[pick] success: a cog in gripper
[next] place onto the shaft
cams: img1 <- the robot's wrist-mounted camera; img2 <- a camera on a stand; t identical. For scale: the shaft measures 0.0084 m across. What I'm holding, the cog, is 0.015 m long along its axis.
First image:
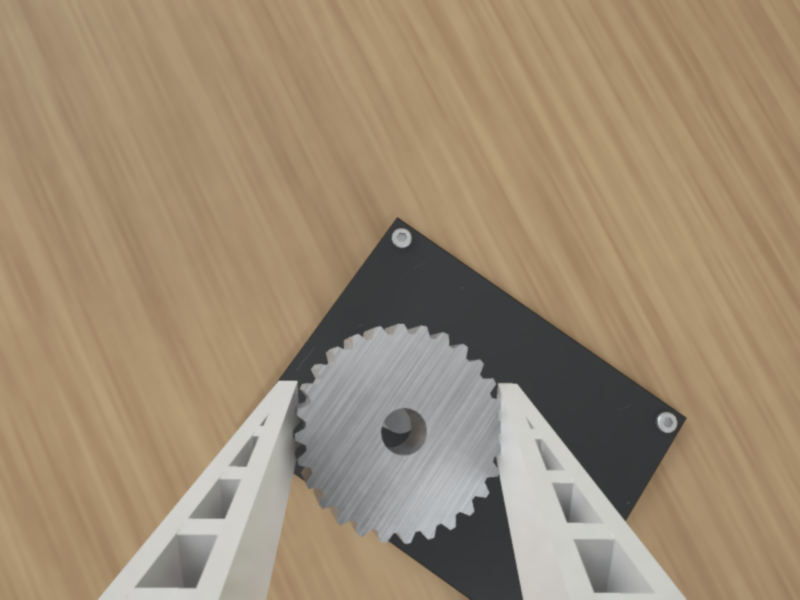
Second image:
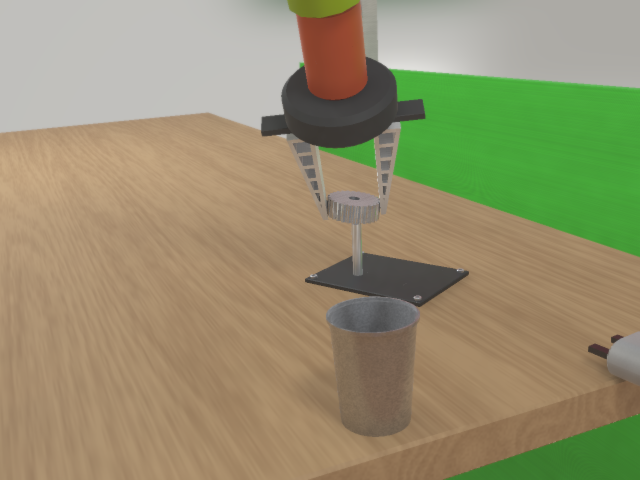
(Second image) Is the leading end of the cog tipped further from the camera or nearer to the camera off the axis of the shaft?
further

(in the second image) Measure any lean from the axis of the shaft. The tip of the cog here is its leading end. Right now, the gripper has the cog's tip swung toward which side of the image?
Left

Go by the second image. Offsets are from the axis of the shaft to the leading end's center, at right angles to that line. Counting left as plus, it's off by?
2.8 mm

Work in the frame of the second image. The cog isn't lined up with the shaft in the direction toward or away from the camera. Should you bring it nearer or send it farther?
Farther

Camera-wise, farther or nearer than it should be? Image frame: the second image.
Nearer
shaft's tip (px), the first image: (400, 415)
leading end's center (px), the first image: (390, 426)
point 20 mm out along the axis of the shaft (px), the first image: (406, 416)
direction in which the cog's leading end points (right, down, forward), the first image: [-0.20, 0.11, 0.97]
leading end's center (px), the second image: (352, 215)
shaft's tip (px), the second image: (356, 223)
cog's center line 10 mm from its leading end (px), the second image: (353, 204)
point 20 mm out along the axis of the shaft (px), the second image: (355, 200)
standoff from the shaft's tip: 7.7 mm
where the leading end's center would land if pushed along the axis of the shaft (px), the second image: (352, 224)
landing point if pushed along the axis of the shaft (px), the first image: (388, 425)
